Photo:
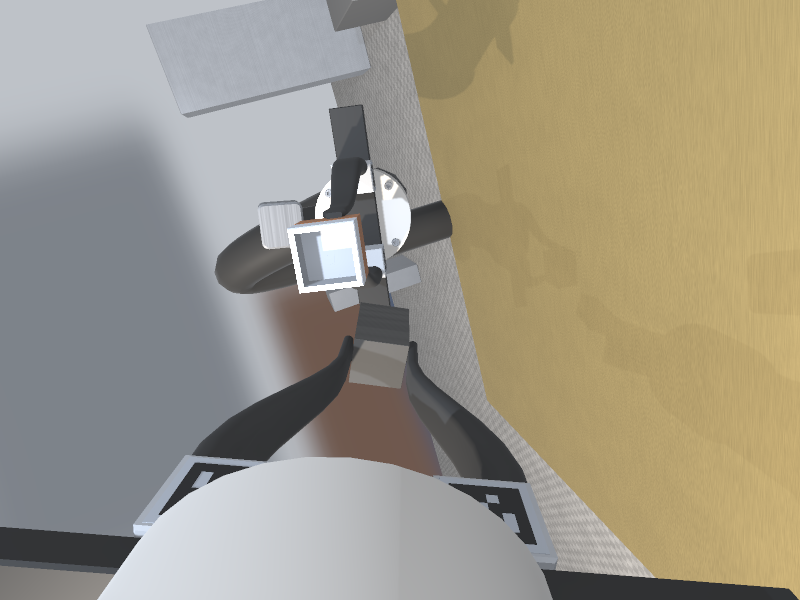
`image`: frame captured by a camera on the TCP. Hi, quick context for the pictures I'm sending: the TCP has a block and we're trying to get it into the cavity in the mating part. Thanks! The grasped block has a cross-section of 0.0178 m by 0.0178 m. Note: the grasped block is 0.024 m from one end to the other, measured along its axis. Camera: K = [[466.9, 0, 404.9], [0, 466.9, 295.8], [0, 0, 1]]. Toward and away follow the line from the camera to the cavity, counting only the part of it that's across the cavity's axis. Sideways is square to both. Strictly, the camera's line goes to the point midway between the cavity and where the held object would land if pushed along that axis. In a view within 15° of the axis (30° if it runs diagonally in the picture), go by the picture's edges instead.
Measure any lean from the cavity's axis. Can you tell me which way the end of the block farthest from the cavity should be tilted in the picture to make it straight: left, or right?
Left
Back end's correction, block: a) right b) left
b
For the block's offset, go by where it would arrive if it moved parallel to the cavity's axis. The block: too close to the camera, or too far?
Too far
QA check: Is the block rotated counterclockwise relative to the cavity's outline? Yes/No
No
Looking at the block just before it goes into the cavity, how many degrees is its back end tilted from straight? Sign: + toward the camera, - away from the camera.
-11°
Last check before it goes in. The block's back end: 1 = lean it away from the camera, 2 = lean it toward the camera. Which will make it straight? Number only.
2
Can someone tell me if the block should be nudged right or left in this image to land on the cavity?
It should be nudged left.
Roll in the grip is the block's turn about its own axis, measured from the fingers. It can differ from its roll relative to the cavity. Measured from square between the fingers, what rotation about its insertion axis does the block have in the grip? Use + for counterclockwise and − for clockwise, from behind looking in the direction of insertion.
-4°
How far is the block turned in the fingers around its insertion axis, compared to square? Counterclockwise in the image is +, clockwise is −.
-4°
